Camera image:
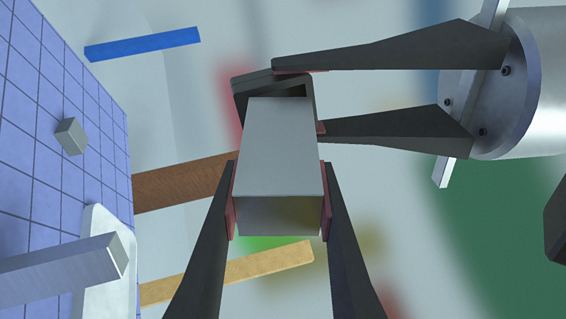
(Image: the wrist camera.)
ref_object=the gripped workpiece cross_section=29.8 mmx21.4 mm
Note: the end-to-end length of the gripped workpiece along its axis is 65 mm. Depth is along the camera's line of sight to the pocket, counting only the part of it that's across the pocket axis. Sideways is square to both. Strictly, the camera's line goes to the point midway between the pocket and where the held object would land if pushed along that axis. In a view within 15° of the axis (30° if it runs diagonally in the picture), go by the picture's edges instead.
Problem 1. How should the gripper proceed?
Swing the gripped workpiece's back end 14° to the right, pivoting on its tip. Twist it 9° anticlockwise, as seen from its back end. Then slide it straight in.
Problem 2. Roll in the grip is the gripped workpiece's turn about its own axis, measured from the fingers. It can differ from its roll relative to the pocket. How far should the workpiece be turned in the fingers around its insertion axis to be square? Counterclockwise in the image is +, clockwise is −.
-2°
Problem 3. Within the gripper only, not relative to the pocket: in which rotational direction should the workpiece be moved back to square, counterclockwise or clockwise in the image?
Clockwise
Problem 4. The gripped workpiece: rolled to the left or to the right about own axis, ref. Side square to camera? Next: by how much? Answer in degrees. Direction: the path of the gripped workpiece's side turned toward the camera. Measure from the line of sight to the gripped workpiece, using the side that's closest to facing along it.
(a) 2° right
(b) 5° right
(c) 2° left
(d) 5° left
c
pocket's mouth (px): [278, 112]
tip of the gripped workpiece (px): [280, 115]
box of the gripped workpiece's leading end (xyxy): [249, 96, 311, 133]
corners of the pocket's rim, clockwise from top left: [242, 99], [305, 83], [310, 124], [253, 139]
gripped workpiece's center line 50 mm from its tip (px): [279, 185]
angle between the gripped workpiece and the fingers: 0°
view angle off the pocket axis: 27°
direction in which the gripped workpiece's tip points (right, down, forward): [0.00, -0.63, 0.77]
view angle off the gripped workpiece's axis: 32°
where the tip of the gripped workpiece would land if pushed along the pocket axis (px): [278, 112]
